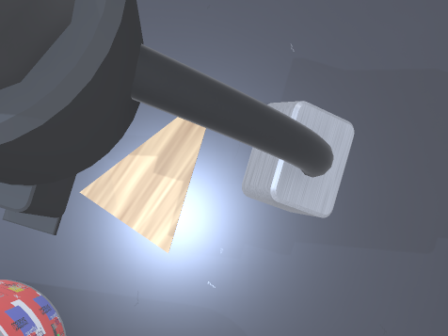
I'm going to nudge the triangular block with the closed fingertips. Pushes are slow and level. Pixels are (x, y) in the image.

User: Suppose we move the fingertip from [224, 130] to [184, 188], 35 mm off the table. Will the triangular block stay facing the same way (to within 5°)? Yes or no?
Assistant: Yes
